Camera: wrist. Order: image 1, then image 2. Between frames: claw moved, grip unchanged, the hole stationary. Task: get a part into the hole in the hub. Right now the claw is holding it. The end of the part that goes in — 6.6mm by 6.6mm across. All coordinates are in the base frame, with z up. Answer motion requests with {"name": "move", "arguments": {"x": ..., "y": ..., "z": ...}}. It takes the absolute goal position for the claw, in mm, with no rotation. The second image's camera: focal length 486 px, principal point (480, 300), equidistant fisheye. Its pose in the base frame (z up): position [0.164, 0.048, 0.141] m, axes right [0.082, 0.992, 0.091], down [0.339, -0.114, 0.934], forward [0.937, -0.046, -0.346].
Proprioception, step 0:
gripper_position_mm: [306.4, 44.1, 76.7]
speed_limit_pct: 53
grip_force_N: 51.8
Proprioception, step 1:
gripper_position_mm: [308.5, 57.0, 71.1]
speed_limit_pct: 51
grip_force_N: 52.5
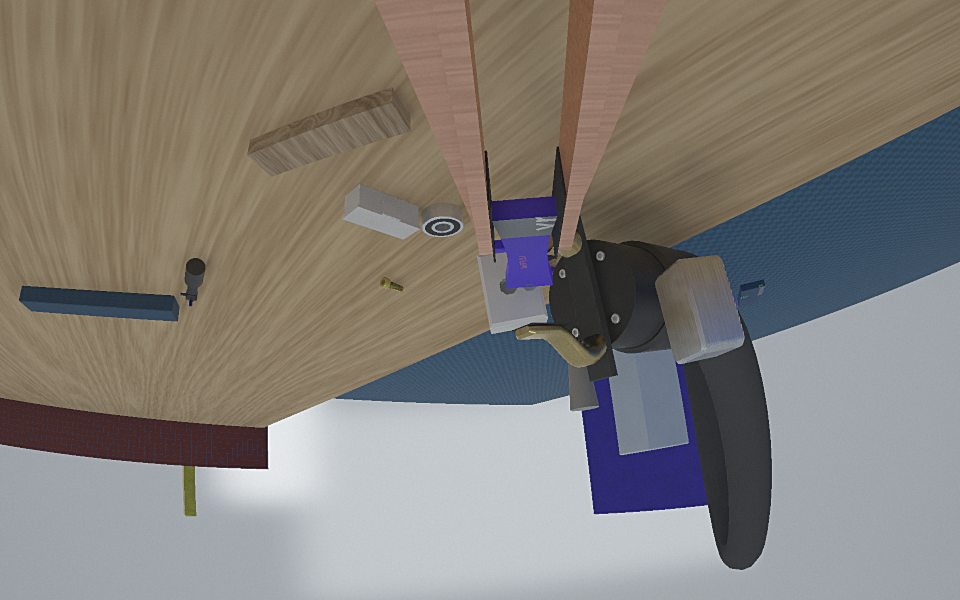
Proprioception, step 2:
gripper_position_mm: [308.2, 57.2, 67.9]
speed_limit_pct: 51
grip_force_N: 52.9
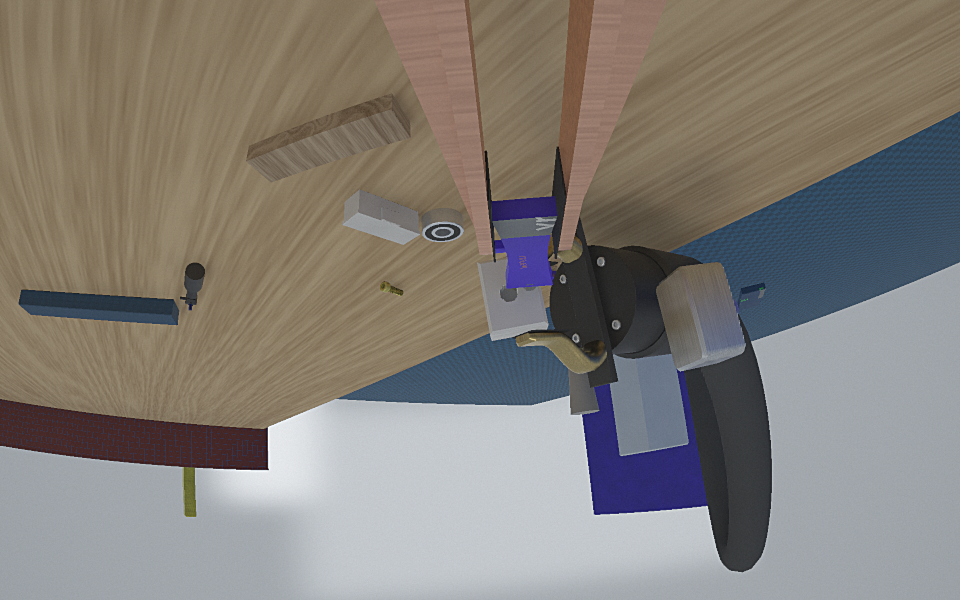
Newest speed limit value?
51%
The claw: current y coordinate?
57.2 mm
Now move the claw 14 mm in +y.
{"name": "move", "arguments": {"x": 308.2, "y": 71.2, "z": 67.9}}
